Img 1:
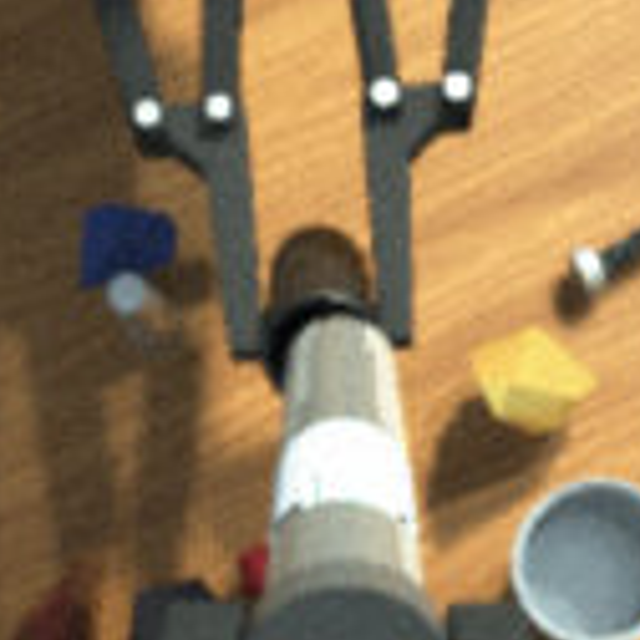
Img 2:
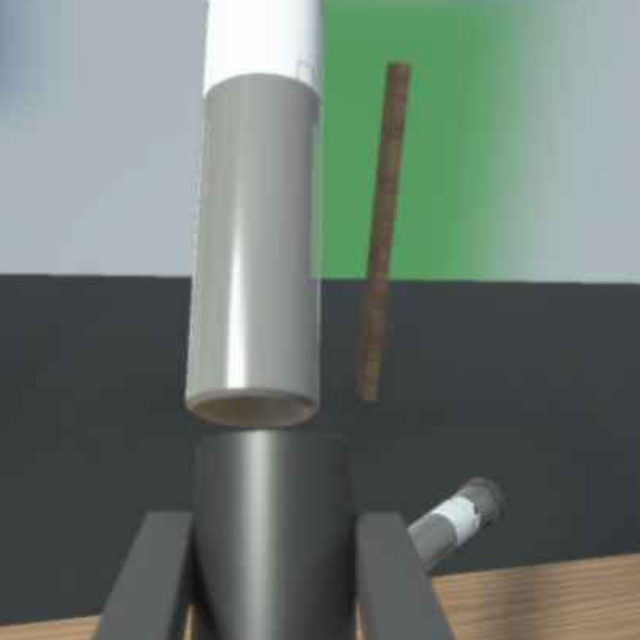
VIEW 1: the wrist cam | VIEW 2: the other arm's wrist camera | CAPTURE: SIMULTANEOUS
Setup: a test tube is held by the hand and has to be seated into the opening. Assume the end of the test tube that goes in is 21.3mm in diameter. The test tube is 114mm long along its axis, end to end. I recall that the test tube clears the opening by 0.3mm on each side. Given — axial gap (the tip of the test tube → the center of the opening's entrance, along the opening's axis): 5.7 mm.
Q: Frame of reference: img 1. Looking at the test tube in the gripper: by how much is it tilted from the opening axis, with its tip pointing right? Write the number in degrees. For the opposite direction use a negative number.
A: 1.1
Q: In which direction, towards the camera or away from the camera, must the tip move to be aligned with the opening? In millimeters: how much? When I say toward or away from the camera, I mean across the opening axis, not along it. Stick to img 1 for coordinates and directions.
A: Towards, 1.4 mm
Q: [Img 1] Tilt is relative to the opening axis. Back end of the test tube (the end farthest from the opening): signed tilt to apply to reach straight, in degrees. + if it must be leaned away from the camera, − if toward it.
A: -1.7°
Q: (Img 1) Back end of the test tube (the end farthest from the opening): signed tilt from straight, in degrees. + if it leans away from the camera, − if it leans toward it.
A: 1.7°
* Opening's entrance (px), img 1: [321, 354]
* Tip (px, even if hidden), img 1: [340, 369]
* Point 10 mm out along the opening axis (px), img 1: [322, 369]
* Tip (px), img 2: [252, 412]
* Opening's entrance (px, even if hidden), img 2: [274, 445]
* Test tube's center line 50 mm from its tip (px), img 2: [261, 139]
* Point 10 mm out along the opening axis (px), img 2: [275, 384]
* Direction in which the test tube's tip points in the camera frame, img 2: [-0.02, 0.95, -0.31]
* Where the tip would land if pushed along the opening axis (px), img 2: [251, 447]
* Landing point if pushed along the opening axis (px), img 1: [340, 360]
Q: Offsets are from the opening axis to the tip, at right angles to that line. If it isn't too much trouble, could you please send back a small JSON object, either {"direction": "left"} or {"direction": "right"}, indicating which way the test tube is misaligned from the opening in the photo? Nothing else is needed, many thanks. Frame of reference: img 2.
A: {"direction": "left"}
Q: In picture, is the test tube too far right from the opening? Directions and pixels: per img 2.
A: No
